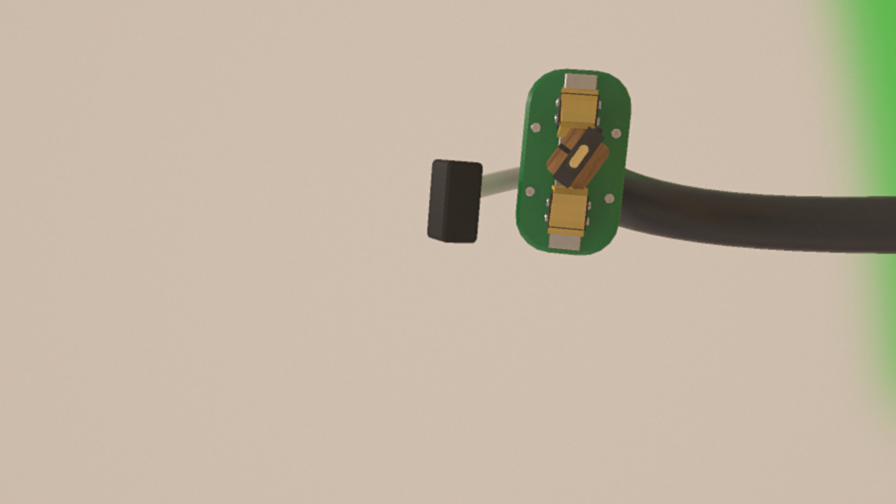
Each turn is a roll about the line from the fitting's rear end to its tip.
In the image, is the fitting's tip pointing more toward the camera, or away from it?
toward
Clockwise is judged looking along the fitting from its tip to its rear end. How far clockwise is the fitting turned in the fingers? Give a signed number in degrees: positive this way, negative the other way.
30
